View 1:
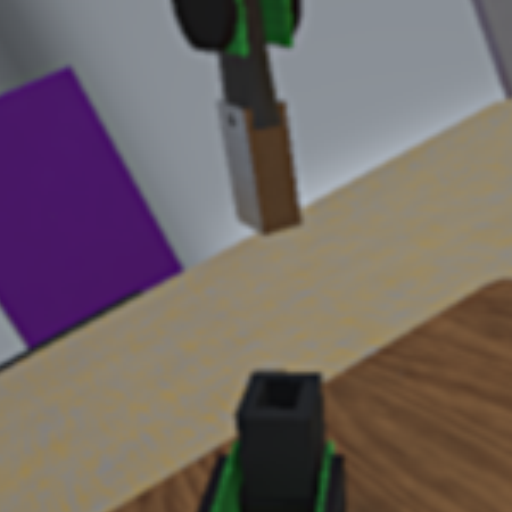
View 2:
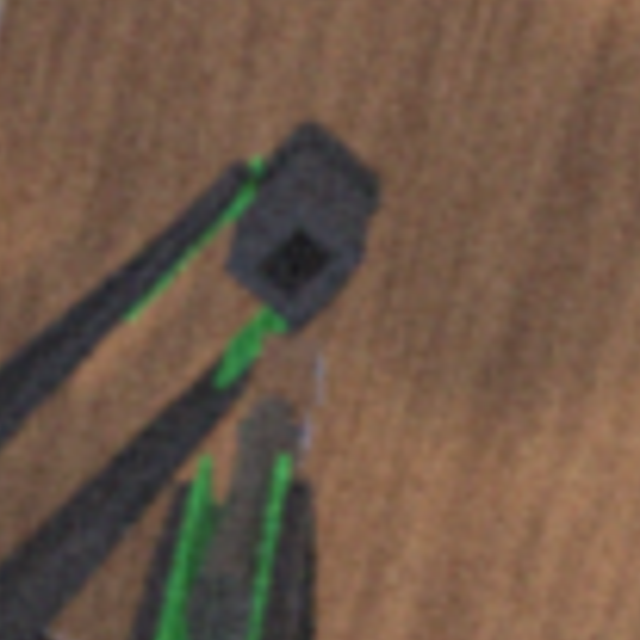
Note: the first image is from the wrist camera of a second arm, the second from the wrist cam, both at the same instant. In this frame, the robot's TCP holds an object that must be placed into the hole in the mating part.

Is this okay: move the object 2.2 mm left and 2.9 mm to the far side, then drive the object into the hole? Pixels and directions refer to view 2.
Not yet. Swing the object's tail end 3.0° right, pivoting on its tip. Roll it 38.4° clockwise, as seen from its tail end. Then make that move, and push it straight in.

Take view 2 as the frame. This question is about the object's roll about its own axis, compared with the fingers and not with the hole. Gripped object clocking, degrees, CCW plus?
-9.1°

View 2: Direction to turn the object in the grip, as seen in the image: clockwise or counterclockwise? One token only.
counterclockwise
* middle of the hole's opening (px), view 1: x=279, y=393
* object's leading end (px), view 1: x=269, y=223
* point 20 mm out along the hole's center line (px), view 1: x=269, y=290
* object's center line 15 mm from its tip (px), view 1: x=254, y=129
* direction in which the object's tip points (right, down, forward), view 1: [0.06, 0.85, 0.52]
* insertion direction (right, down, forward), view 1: [0.00, 0.86, 0.52]
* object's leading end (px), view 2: x=293, y=368
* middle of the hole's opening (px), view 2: x=294, y=263
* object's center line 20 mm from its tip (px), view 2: x=266, y=461
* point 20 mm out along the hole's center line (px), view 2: x=279, y=340
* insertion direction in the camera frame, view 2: [-0.02, -0.52, 0.85]
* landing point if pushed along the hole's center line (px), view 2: x=313, y=248
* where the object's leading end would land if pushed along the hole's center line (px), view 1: x=284, y=382

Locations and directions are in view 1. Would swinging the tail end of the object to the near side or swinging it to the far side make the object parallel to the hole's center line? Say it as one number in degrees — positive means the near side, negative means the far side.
0.7

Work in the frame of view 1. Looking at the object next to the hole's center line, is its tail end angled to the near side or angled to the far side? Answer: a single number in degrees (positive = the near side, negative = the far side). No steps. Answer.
-0.7
